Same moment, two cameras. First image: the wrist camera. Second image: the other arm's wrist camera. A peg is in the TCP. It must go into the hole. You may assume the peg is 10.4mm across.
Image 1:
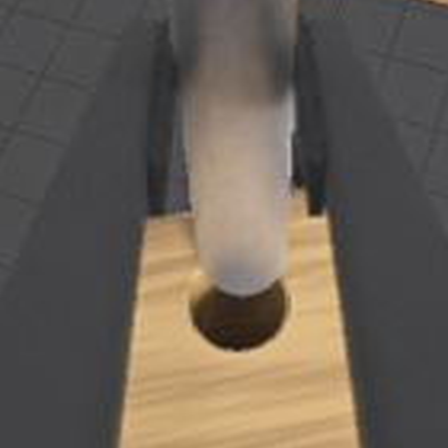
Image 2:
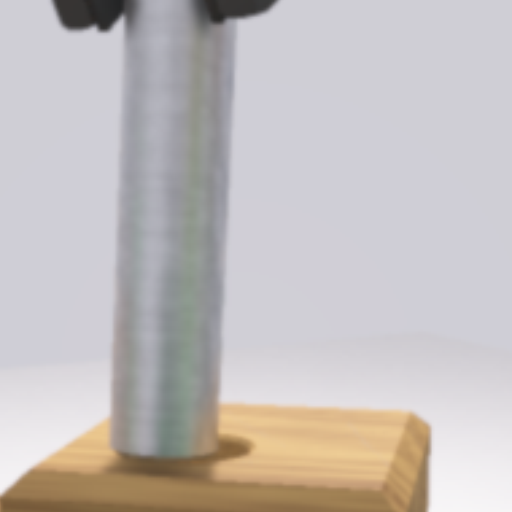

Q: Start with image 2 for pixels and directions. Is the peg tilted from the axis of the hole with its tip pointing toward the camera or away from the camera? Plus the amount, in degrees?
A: 5° toward

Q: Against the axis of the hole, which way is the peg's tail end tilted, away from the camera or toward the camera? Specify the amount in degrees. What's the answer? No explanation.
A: 5° away

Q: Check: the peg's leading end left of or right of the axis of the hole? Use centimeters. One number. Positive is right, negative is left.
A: -0.3

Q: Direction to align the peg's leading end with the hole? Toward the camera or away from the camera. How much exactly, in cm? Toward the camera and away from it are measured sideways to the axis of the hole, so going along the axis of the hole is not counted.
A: 0.5 cm away

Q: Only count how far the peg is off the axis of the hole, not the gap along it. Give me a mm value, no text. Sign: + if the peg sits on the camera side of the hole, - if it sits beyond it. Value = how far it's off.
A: 5

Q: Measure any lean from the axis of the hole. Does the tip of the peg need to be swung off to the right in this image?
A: Yes.

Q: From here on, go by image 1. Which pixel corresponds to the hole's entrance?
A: x=237, y=300

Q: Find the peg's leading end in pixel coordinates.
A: x=242, y=251

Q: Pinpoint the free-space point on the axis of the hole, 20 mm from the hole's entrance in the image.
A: x=236, y=216

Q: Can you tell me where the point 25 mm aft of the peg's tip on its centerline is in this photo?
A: x=238, y=163

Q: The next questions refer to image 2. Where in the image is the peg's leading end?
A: x=163, y=453

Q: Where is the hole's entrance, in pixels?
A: x=195, y=446

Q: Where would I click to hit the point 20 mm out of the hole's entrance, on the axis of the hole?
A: x=192, y=245

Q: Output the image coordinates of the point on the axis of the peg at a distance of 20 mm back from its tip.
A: x=171, y=242

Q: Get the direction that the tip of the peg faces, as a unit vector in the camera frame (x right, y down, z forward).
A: [-0.05, 0.99, 0.10]

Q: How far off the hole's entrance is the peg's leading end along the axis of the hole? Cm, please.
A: 0.1 cm

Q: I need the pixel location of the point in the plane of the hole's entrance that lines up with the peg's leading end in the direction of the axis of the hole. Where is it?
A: x=163, y=459

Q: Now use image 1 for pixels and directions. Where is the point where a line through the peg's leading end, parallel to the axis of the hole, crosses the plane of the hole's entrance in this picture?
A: x=242, y=254

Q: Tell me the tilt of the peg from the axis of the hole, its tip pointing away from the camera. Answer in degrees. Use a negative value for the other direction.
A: 6
